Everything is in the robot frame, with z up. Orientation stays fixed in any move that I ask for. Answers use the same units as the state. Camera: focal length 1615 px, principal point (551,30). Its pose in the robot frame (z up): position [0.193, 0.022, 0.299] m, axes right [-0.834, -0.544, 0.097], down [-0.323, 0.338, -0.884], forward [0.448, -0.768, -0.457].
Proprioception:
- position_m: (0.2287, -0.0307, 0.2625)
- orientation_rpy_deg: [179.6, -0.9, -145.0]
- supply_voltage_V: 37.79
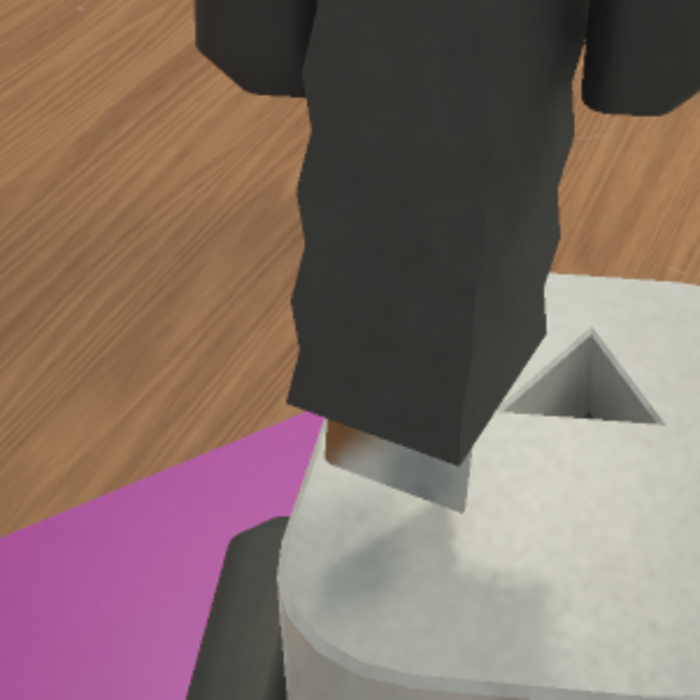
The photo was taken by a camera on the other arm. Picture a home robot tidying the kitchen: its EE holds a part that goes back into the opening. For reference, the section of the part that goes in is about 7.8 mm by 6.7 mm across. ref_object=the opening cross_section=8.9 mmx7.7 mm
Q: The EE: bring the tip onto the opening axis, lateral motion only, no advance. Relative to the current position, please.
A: (-0.0021, -0.0132, 0.0007)
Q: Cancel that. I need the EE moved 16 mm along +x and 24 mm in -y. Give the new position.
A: (0.2447, -0.0547, 0.2625)
